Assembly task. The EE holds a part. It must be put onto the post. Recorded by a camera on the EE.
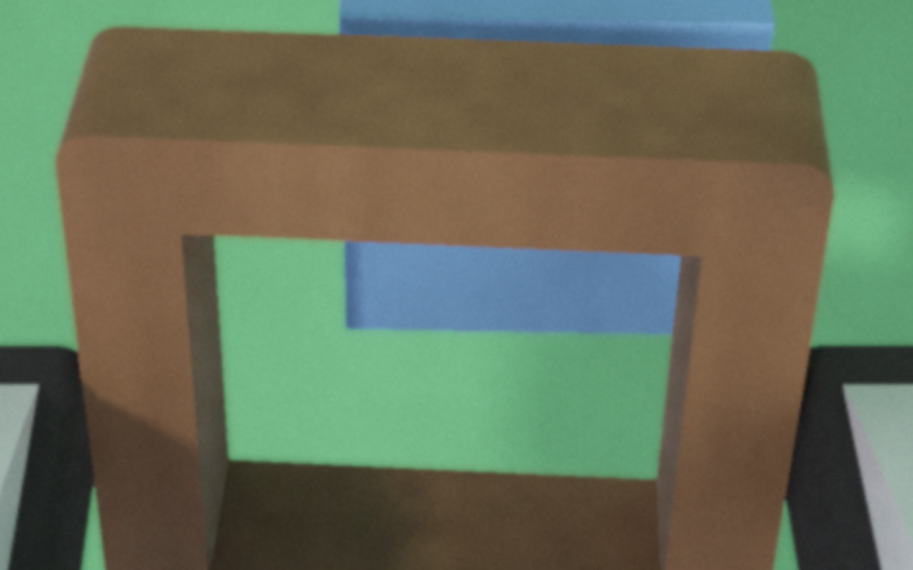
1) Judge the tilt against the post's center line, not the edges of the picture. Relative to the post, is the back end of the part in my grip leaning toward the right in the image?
No
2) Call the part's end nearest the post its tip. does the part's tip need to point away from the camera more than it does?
no
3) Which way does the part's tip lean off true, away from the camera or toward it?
Away
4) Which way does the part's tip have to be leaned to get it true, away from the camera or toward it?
Toward
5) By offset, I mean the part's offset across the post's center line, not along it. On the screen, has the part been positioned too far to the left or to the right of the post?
It has been positioned too far to the left.
